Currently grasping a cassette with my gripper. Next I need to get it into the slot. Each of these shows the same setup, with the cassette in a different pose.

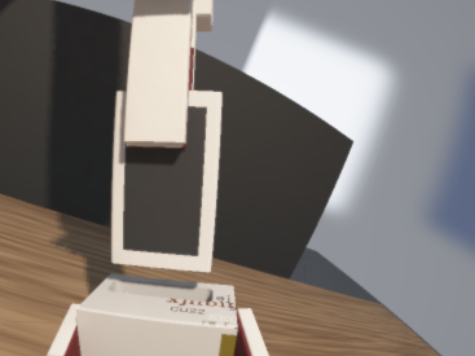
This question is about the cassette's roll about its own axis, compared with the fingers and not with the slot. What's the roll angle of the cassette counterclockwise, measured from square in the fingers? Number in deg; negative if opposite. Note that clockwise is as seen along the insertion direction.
0
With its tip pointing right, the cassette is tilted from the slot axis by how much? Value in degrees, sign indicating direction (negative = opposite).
0
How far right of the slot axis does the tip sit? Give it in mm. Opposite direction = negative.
0.0
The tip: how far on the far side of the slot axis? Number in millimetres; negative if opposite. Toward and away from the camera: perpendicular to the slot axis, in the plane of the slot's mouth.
0.0
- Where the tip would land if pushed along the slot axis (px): (160, 290)

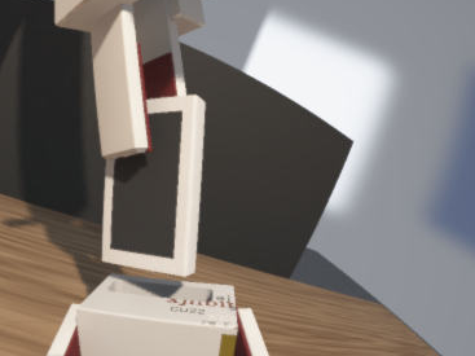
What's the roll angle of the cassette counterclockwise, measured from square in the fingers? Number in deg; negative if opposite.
15
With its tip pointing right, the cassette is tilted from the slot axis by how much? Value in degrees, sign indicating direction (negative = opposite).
-1
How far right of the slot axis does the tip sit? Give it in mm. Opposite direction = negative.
-5.3
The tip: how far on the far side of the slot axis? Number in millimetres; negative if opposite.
1.4
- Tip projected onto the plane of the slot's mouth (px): (145, 288)

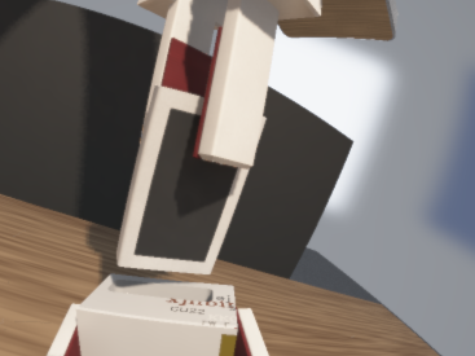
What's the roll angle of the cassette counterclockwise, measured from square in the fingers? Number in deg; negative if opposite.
-26
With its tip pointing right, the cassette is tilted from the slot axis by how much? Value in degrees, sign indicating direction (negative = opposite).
-12
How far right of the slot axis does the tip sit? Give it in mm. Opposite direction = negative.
0.9
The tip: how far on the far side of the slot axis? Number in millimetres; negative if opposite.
2.7
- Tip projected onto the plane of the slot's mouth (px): (163, 287)

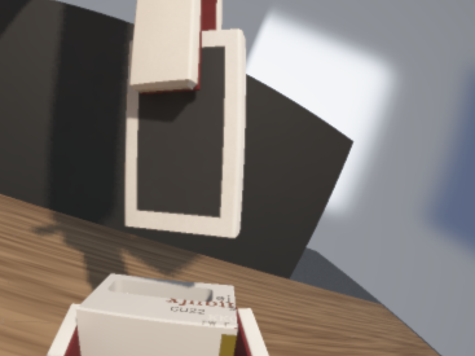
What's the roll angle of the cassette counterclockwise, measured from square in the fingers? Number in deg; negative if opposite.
5
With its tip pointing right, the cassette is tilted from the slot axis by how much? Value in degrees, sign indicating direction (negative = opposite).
1
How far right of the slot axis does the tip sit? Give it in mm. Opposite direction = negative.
5.5
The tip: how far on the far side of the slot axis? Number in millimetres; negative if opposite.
-11.2
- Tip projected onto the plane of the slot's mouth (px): (176, 305)

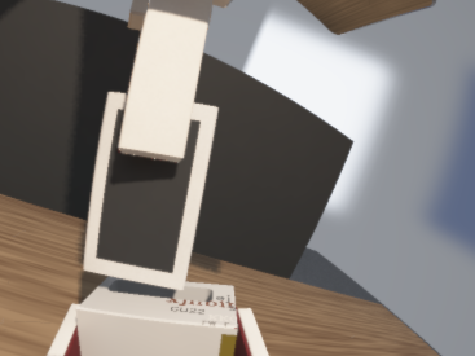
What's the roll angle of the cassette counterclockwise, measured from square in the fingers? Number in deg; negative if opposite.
-16
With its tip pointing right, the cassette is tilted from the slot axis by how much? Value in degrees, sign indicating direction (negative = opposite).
-7
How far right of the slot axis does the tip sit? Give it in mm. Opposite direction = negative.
-9.1
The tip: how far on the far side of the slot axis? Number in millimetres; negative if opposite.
-4.0
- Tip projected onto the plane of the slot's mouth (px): (134, 294)

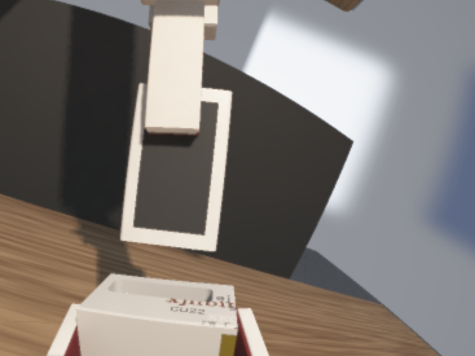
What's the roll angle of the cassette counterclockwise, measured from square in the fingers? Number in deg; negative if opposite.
0
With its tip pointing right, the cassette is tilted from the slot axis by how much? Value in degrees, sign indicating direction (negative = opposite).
-4
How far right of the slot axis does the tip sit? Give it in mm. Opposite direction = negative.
2.0
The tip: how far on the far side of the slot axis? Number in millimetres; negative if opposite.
6.5
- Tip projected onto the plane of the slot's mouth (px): (166, 283)
